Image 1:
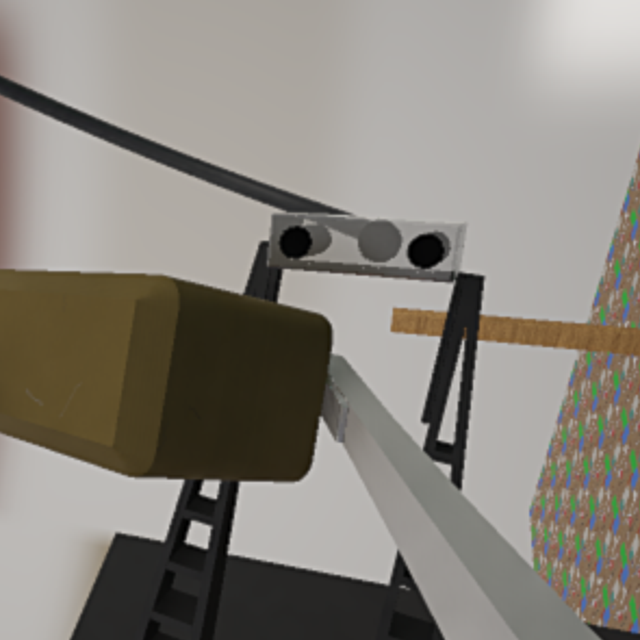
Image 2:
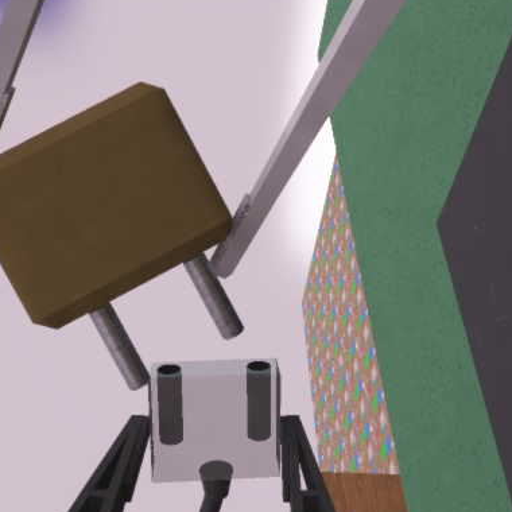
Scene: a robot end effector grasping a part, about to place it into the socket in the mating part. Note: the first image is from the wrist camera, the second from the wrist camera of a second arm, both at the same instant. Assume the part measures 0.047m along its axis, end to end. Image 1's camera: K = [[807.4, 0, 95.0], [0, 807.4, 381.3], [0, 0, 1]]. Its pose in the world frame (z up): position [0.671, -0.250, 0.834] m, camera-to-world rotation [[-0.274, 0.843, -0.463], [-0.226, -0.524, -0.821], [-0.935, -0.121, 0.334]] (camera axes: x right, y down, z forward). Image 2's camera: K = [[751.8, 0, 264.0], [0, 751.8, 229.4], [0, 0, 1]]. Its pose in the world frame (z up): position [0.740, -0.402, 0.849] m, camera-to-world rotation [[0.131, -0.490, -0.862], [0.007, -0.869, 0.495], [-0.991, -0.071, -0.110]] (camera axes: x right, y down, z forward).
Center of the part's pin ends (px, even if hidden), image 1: (294, 393)
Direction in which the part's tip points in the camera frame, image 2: [0.47, 0.88, 0.06]
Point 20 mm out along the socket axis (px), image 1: (334, 253)
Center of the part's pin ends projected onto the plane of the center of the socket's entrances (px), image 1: (310, 379)
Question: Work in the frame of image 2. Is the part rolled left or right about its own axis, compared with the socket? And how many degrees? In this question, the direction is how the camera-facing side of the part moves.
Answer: 2.2° right
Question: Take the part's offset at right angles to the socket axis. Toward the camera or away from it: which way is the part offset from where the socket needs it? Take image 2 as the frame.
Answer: Toward
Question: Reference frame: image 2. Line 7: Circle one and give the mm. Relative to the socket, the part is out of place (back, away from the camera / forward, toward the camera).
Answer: Forward, toward the camera, 21 mm
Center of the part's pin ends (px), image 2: (188, 360)
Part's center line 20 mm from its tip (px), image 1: (200, 380)
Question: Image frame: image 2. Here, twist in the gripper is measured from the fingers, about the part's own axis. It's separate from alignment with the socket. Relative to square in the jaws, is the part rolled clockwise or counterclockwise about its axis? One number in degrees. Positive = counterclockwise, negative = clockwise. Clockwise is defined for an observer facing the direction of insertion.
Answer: -14.2
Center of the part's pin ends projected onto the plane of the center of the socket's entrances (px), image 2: (190, 416)
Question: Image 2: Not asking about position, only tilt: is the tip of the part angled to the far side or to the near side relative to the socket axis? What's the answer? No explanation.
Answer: Near side
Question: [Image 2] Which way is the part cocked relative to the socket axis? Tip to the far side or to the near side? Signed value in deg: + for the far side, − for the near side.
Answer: -13.1
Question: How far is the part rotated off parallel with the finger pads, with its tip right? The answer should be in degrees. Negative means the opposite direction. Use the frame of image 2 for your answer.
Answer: 51.1
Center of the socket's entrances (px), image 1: (358, 247)
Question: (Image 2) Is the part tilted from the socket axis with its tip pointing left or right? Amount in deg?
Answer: 26.7° right
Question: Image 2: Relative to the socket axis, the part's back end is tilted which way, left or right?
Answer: Left
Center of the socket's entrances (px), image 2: (214, 367)
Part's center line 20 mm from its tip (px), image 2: (135, 263)
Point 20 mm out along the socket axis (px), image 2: (212, 277)
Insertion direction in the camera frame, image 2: [0.00, 0.97, 0.24]
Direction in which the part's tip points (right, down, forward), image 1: [0.78, 0.10, 0.62]
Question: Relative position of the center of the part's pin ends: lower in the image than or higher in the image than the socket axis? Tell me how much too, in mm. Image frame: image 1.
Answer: 21 mm lower
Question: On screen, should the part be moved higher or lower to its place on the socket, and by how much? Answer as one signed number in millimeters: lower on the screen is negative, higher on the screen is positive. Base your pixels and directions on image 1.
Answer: +21 mm
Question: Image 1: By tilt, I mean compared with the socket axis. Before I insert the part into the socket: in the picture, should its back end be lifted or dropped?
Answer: Dropped
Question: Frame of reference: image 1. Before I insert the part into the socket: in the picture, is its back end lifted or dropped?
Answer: Lifted
